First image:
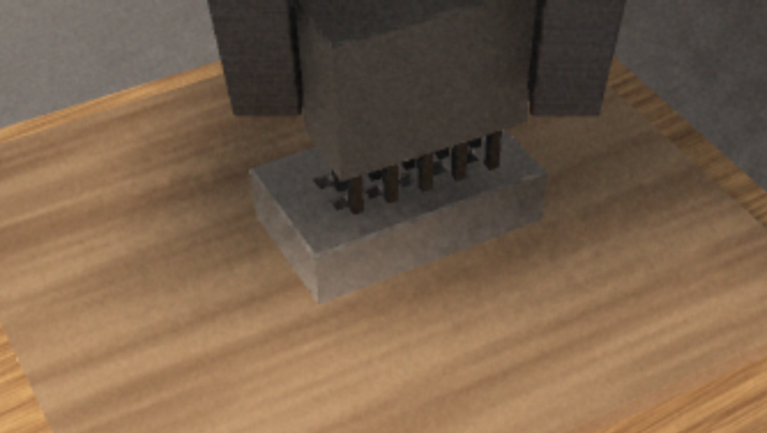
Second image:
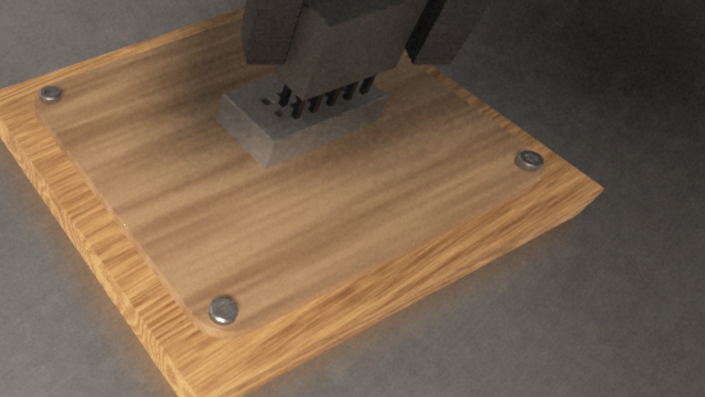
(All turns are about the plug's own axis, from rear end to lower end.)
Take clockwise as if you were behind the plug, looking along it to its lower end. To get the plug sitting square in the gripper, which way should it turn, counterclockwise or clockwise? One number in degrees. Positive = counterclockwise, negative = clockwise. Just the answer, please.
-27
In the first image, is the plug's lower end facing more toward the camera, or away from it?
away
